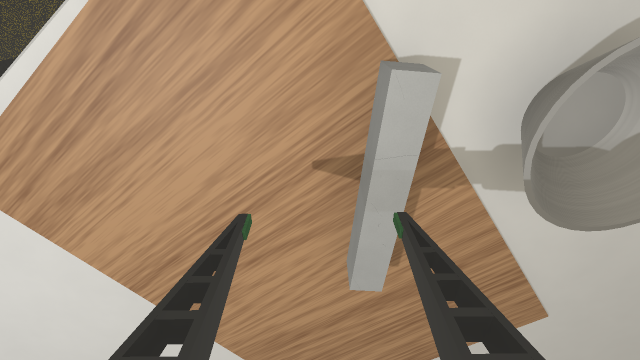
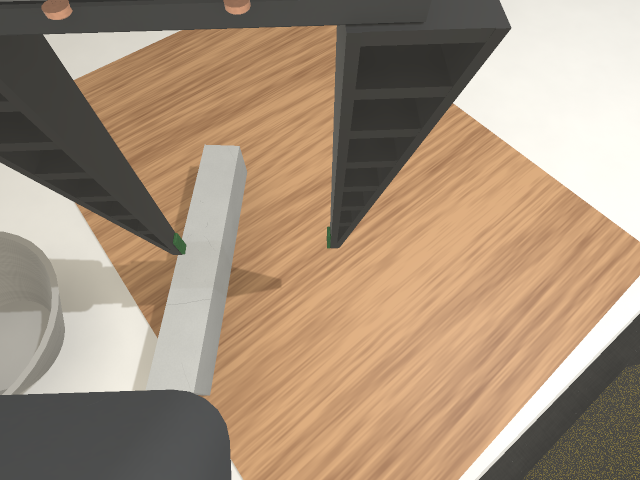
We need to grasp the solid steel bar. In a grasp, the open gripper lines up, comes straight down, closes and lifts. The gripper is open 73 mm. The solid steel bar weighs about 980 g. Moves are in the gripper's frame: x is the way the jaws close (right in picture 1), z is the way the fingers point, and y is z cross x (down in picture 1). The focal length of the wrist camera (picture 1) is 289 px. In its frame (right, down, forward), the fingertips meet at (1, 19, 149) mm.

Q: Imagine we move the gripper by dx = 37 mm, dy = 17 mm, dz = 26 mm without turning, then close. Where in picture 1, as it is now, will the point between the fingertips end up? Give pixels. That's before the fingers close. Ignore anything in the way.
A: (382, 212)

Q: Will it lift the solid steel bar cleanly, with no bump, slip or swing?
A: No.

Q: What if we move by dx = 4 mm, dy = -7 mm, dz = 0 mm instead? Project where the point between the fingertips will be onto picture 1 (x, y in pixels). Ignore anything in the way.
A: (330, 206)

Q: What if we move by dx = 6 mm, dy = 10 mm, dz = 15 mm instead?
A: (332, 215)
